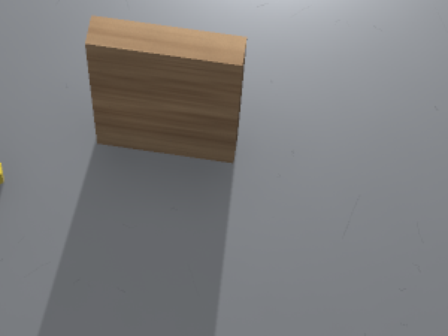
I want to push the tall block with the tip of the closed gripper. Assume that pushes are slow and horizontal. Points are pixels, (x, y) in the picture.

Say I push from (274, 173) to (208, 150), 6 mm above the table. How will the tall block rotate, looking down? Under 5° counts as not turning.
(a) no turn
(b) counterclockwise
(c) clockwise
a
